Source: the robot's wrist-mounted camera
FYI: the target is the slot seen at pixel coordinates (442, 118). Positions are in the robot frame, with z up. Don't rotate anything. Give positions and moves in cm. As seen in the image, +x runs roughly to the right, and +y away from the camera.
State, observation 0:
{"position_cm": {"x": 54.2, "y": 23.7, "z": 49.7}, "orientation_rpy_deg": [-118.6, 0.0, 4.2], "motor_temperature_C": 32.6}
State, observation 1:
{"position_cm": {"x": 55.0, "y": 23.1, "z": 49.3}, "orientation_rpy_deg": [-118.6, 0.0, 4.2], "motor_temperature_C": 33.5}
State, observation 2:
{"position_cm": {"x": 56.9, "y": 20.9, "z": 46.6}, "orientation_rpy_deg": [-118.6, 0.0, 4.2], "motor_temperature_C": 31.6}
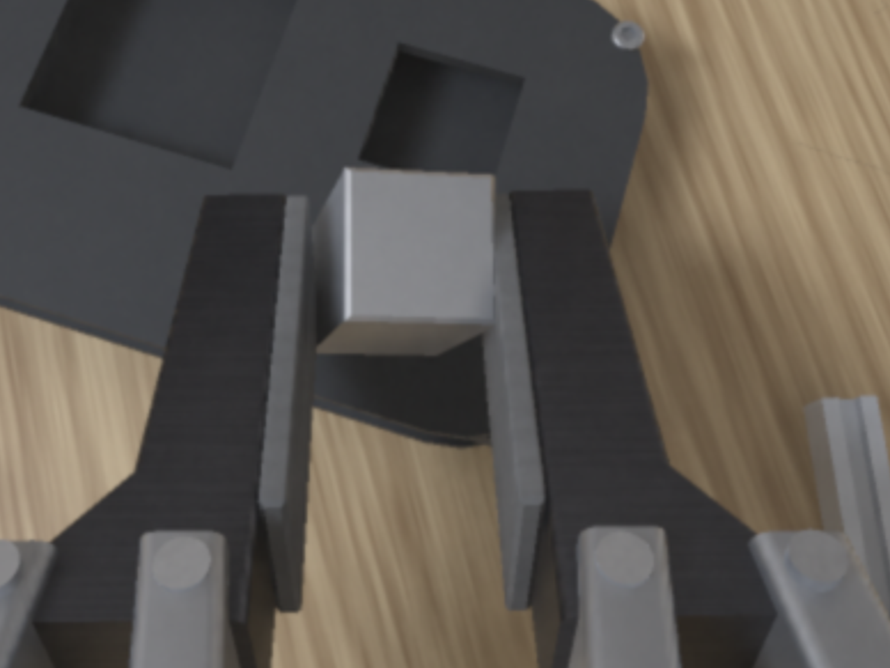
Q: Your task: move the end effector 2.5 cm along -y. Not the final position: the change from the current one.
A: {"x": 0.0, "y": -2.5, "z": 0.0}
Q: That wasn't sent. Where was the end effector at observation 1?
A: {"x": 55.0, "y": 23.1, "z": 49.3}
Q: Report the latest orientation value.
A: [-118.6, 0.0, 4.2]
